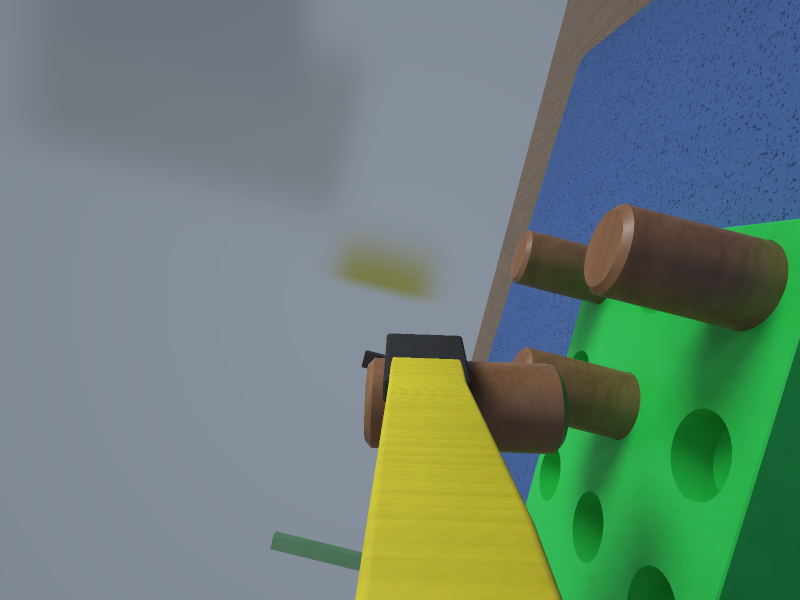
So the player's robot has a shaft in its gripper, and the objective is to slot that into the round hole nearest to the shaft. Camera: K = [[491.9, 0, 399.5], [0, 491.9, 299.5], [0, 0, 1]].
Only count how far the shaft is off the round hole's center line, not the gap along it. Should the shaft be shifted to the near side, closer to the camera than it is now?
Yes

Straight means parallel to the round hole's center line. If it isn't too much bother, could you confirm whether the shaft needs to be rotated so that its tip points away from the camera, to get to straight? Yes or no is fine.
Yes

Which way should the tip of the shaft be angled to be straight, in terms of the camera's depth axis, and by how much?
Away from the camera, 2.2°

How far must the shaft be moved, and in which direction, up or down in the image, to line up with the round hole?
3.0 mm down

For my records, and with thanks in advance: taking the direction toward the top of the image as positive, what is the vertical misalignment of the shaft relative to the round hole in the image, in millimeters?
+3.0 mm

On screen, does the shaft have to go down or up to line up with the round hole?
Down

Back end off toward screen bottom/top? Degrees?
Toward screen bottom, 11.9°
